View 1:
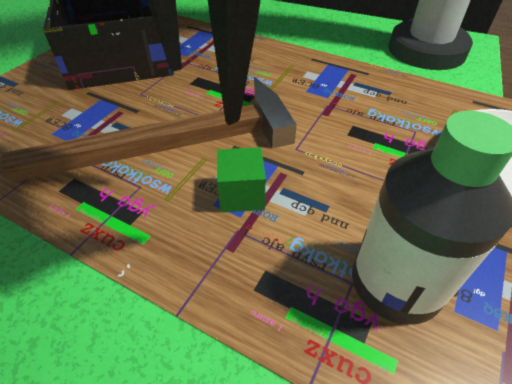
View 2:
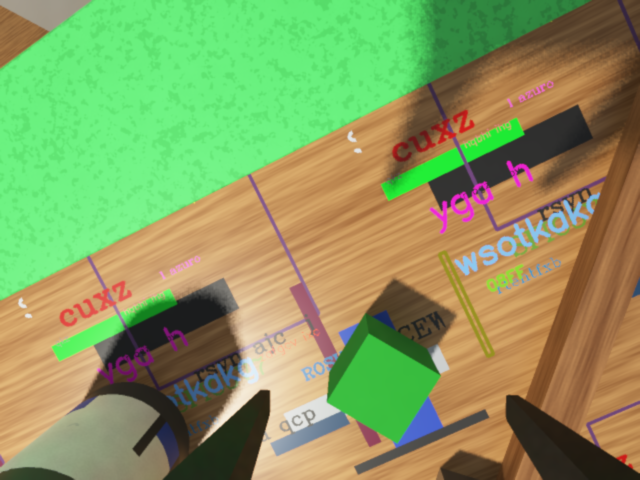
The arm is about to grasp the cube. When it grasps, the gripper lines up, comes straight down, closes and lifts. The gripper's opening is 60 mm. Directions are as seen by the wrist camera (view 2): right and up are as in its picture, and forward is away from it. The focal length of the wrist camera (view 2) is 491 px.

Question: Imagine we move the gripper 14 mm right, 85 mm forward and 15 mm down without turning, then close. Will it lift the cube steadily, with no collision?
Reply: Yes

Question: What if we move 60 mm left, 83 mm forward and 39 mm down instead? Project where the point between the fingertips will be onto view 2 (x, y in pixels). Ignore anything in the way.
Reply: (219, 430)

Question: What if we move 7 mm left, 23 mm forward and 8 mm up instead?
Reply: (353, 351)

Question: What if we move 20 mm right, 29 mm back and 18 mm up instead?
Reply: (508, 361)

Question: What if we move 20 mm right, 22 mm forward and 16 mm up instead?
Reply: (442, 325)

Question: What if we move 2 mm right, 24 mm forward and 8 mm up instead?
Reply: (383, 352)

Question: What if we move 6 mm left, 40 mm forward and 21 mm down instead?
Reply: (352, 426)

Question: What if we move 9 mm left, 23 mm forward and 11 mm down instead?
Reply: (347, 413)
